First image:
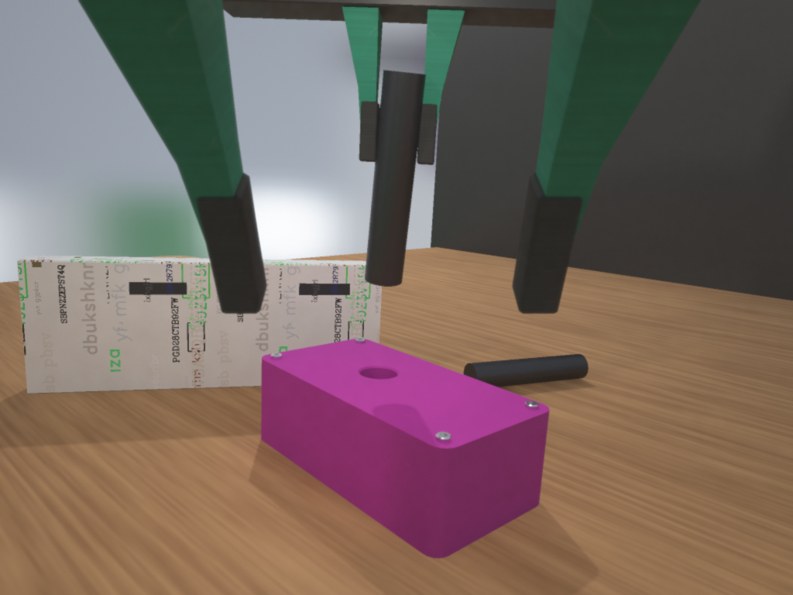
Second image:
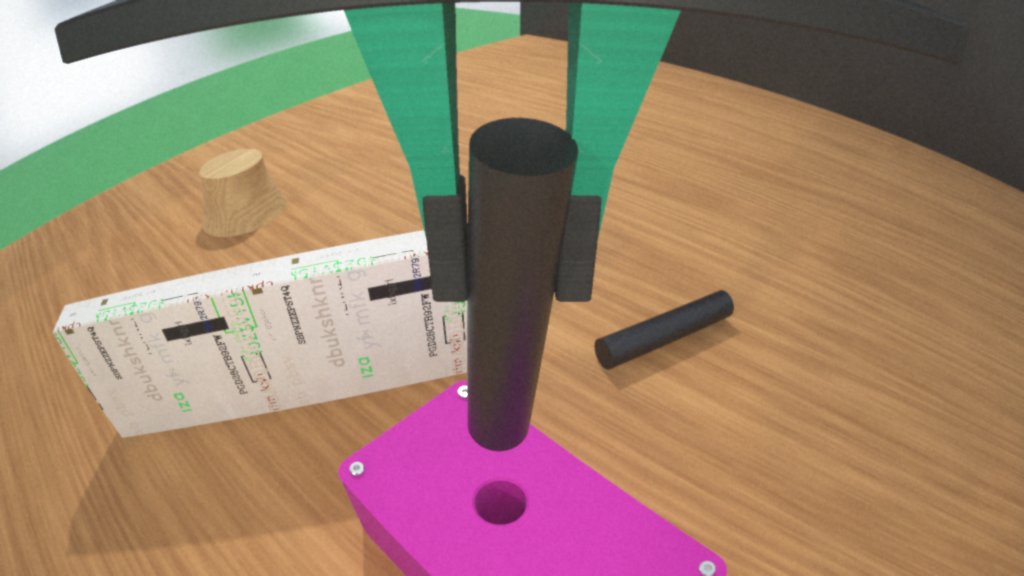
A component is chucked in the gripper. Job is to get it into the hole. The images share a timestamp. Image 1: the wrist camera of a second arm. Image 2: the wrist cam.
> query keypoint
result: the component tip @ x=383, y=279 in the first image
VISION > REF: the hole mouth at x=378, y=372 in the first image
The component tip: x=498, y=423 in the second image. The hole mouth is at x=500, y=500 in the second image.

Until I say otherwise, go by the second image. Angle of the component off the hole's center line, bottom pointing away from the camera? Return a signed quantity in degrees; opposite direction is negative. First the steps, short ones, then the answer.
Bottom at x=498, y=423
50 mm back along its center line: x=513, y=257
If it were straight, that would be at x=493, y=225
The difference has a component of 28.7 px closer to the camera
At about 3.63 px/mm, that's 28.7 / 3.63 = 7.9 mm
Its top leans asin(7.9 / 50) = 9° that way, so its bottom points farther from the camera
Final answer: 9
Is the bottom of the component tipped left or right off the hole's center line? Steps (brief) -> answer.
Bottom at x=498, y=423
50 mm back along its center line: x=513, y=257
If it were straight, that would be at x=493, y=225
The difference has a component of 19.0 px right
At about 6.61 px/mm, that's 19.0 / 6.61 = 2.9 mm
Its top leans asin(2.9 / 50) = 3° that way, so its bottom points left
Final answer: left
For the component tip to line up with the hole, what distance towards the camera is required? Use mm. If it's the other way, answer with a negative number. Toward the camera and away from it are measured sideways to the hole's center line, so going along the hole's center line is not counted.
-0.1
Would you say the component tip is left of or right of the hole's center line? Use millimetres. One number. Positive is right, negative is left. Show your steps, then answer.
Bottom at x=498, y=423, hole at x=500, y=500
Gap along the axis ≈ 34.5 mm
Pushed straight in, it lands at x=500, y=501
Its miss has a component of 0.3 px right
Scale that way ≈ 3.77 px/mm
Offset = 0.3 / 3.77 = 0.1 mm
Final answer: 0.1
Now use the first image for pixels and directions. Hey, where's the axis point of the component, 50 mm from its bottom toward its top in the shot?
x=398, y=135
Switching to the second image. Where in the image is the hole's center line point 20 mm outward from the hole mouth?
x=499, y=460
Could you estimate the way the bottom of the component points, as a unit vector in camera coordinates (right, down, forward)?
[-0.06, 0.68, 0.73]
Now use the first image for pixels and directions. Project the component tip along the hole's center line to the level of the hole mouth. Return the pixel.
x=378, y=372
